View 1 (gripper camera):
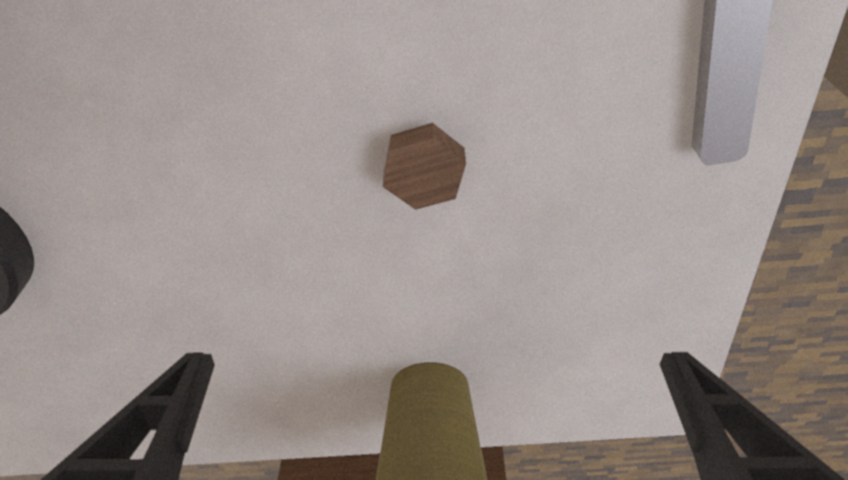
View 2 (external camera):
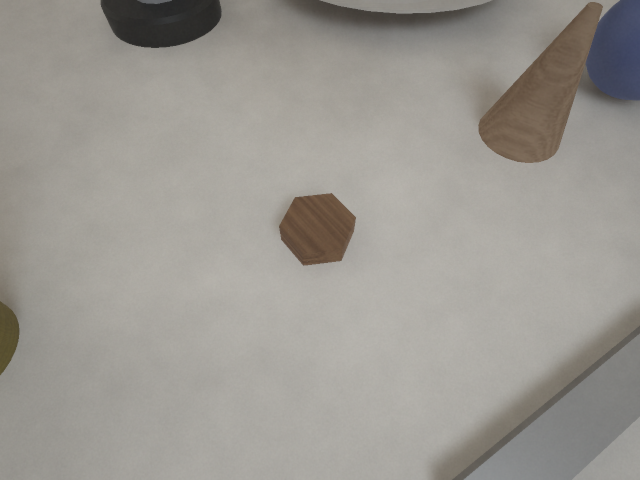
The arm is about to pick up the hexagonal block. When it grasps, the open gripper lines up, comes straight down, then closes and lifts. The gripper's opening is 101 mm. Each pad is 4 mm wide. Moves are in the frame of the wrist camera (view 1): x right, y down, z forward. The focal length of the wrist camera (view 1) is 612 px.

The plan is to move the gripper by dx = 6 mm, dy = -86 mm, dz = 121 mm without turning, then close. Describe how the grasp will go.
The fingers miss it, and close on air.
